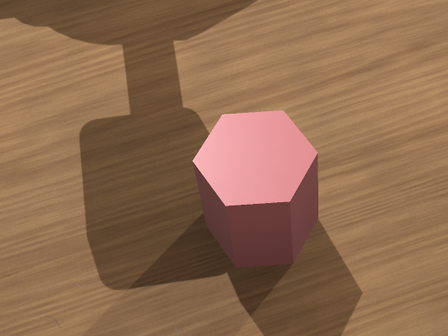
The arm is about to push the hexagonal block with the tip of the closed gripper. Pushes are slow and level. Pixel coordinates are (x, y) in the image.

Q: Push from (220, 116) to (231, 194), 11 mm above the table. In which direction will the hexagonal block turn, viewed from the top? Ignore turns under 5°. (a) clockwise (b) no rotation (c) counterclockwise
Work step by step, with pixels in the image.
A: In the image, it goes mostly down.
The center of mass is at (259, 191). Projected to the push's height, it's at (260, 207).
The push's line passes left of the center of mass.
Pushing down, left of the center of mass, turns it counterclockwise.
Answer: c
